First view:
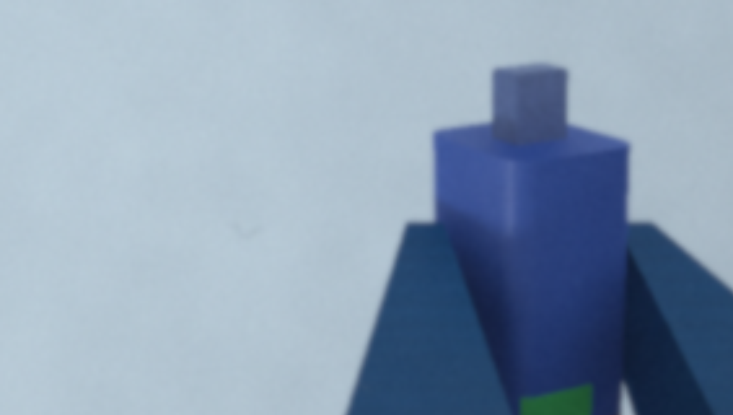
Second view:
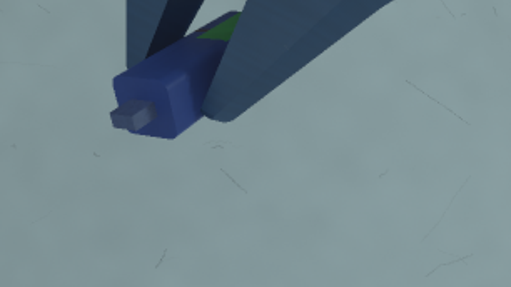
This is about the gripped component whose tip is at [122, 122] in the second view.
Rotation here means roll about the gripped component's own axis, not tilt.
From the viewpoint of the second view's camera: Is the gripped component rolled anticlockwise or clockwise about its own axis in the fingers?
anticlockwise
